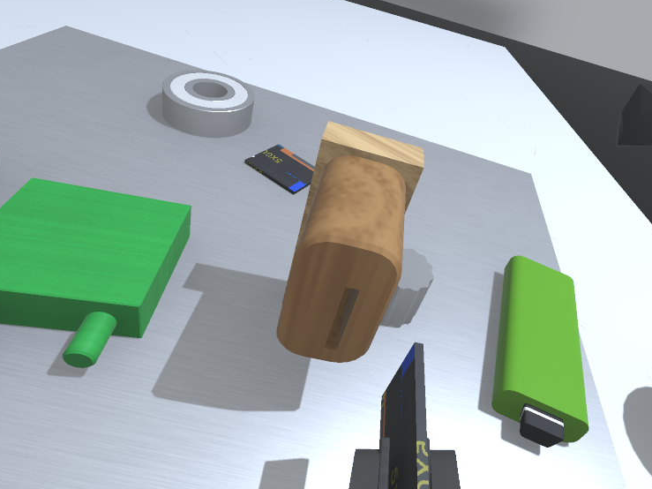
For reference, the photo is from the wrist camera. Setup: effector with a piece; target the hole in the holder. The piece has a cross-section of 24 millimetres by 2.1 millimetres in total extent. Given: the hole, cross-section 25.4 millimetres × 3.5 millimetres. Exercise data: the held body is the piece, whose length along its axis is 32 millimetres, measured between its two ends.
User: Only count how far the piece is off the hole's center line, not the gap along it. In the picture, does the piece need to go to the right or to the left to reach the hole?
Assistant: It needs to go to the left.
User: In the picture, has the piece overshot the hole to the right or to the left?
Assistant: It has overshot to the right.
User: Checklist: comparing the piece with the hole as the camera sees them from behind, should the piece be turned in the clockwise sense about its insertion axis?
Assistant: No
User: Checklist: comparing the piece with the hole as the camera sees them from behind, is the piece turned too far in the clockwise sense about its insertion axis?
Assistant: Yes
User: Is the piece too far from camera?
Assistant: Yes
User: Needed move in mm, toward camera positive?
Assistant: 1.5 mm
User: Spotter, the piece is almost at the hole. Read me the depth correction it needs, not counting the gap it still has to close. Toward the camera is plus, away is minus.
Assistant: +1.5 mm
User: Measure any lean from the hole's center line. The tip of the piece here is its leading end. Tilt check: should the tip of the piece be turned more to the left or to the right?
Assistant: right
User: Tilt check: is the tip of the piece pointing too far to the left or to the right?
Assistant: left
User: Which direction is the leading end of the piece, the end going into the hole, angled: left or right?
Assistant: left
